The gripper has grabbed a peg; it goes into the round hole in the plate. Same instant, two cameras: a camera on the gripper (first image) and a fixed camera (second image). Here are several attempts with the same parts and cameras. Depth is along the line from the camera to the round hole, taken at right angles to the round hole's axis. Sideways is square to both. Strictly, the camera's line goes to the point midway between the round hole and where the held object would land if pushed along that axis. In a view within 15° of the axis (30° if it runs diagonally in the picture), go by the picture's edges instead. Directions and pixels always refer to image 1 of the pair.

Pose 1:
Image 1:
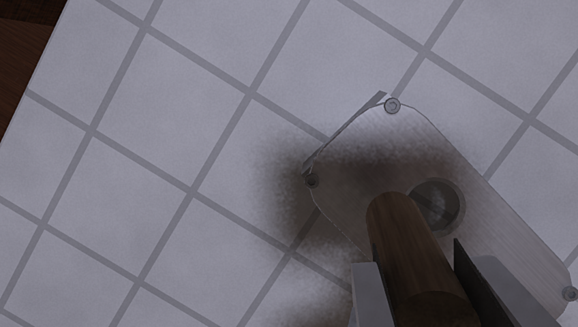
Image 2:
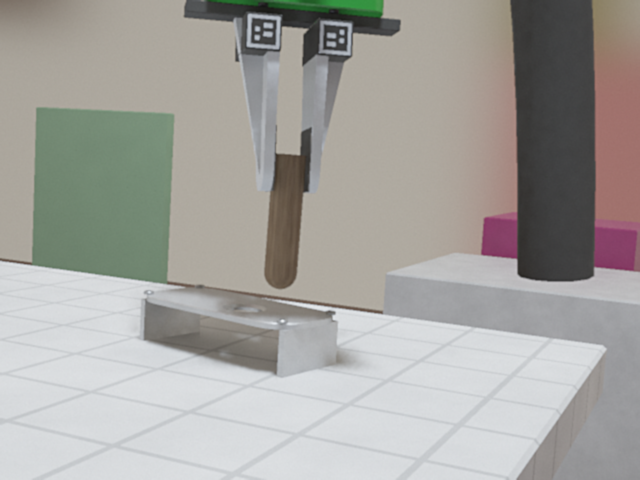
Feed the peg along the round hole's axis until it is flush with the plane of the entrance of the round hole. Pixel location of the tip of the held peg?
[385, 200]

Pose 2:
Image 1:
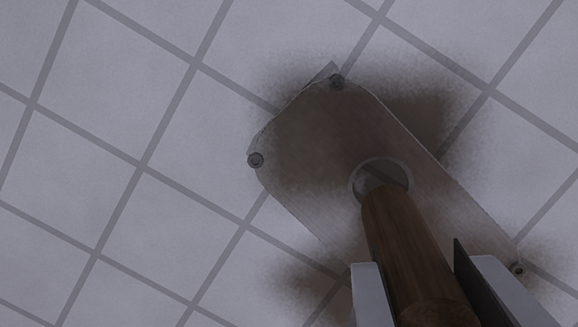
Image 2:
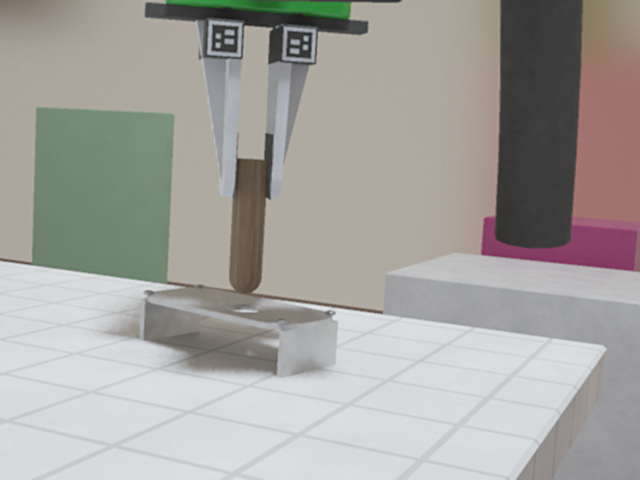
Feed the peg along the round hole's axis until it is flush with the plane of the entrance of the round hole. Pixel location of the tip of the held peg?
[381, 192]

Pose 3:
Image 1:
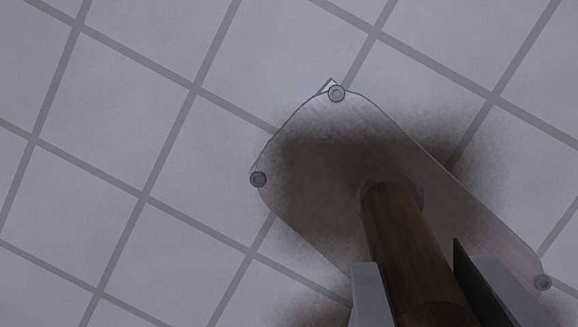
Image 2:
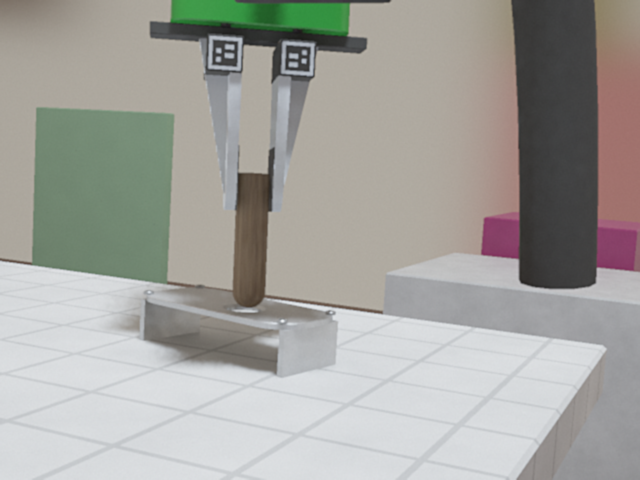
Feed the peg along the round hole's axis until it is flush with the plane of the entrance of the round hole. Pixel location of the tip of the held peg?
[383, 197]

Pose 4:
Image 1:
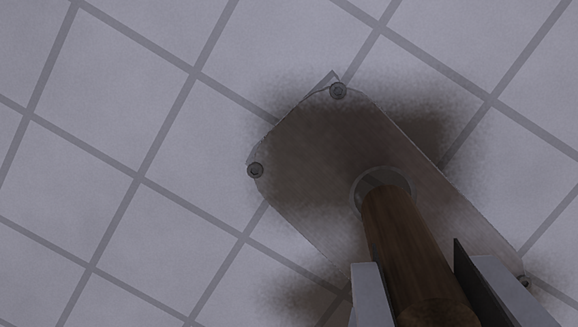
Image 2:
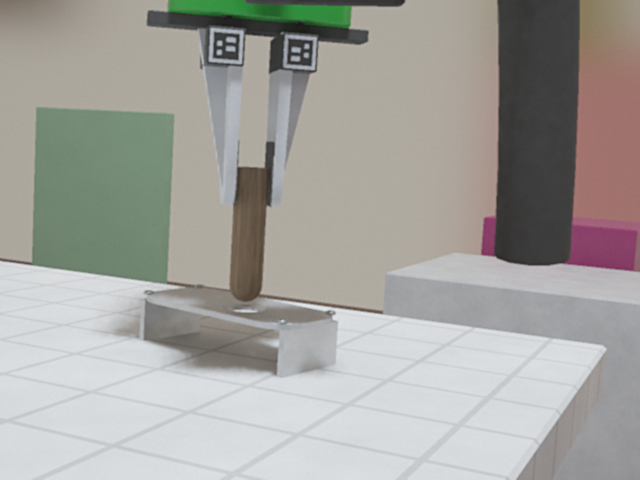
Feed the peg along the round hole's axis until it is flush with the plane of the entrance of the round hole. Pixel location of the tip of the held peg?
[382, 197]
